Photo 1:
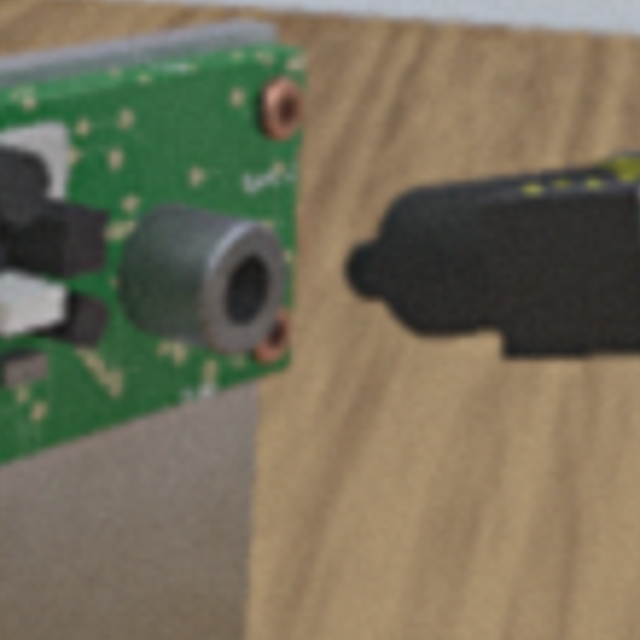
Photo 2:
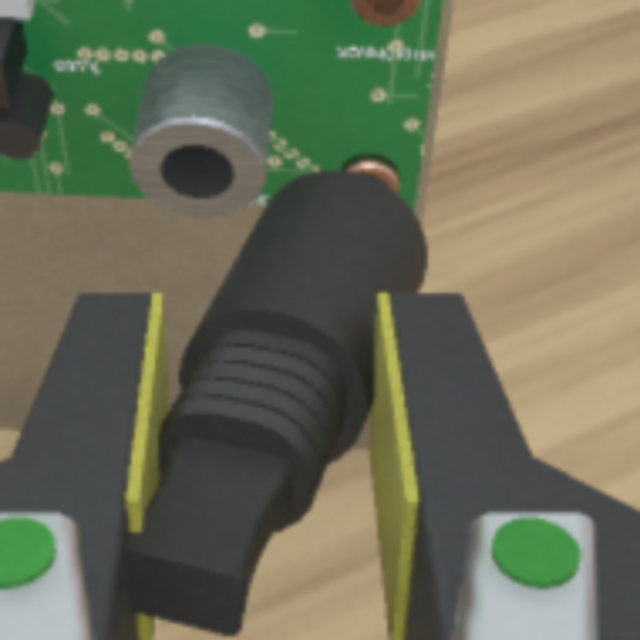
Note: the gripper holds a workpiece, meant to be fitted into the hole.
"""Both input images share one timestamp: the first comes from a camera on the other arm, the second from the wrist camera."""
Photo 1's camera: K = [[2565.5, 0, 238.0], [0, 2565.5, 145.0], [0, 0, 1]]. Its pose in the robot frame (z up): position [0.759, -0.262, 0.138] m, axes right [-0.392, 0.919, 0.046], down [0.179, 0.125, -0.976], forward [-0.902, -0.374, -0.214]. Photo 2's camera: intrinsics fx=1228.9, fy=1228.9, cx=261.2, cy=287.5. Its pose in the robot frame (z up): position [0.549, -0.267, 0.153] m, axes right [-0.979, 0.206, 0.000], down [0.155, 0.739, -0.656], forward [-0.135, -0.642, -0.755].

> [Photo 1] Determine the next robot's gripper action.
Tilt the workpiece's tail end 13° down in the image and 18° away from the camera, pivoting on its tip. Shift the workpiece 4.7 mm down in the image and 15.4 mm towards the camera. Then guide it straight in.
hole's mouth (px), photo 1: (247,290)
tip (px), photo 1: (366,271)
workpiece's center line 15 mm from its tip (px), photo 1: (465,258)
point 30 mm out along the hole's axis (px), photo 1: (508,358)
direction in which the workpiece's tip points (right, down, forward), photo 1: [-0.60, 0.12, 0.79]
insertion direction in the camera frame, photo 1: [-0.78, -0.17, 0.60]
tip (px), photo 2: (364,201)
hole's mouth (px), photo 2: (197,172)
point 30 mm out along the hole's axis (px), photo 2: (159,430)
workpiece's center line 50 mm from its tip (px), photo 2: (196,548)
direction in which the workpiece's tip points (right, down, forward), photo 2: [0.27, -0.48, 0.83]
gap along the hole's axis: 2.5 mm
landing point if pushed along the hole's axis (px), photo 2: (364,183)
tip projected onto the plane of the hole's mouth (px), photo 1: (346,266)
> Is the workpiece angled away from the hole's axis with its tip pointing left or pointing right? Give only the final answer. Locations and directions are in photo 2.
right
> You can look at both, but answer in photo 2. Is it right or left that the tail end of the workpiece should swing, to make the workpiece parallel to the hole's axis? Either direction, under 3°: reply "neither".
right
